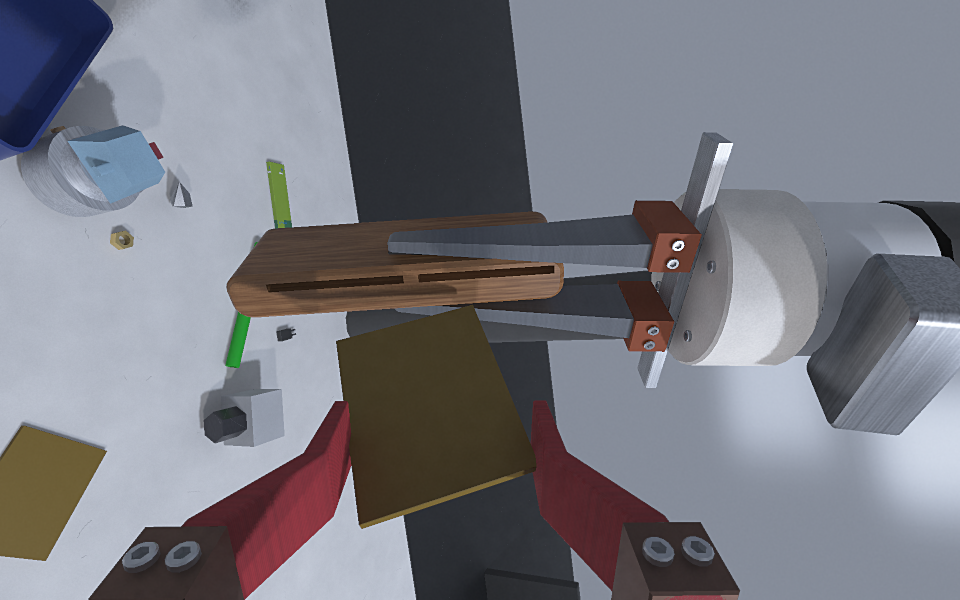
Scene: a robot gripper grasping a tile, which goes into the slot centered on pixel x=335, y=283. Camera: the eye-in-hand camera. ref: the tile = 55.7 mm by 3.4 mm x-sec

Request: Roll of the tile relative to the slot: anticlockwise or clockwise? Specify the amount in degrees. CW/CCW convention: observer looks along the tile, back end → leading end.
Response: 2 deg anticlockwise

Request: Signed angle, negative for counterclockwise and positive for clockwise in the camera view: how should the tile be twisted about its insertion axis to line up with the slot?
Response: 2°

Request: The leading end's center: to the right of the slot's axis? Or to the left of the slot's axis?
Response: Right

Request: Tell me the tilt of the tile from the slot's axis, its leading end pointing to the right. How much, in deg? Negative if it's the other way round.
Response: -18

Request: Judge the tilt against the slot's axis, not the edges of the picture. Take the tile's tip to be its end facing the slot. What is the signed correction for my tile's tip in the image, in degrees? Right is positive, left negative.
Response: 18°

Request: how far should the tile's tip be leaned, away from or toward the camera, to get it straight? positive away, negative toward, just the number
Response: +6°

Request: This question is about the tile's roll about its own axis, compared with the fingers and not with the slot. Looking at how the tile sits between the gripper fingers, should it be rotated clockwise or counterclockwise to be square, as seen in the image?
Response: Clockwise

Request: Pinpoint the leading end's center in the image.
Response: [406, 324]

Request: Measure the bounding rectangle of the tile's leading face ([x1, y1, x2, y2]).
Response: [335, 304, 473, 345]

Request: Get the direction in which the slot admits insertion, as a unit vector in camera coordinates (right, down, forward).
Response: [-0.04, -0.56, 0.83]

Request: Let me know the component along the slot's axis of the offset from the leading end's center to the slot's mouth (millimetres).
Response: 14.5

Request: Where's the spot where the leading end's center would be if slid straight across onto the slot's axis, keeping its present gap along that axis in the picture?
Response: [327, 303]

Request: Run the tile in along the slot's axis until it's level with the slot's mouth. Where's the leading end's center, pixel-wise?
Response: [409, 304]

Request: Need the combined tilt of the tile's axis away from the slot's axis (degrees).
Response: 19
